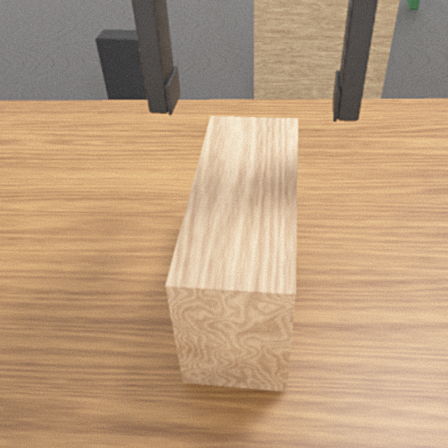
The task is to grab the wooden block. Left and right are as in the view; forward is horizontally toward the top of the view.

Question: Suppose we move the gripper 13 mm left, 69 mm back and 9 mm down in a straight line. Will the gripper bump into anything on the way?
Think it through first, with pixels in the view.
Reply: Path of the gripper's tip: [252, 108] to [229, 210]
Height above the table: 96 mm to 87 mm
Nothing is in the way.
Answer: No.
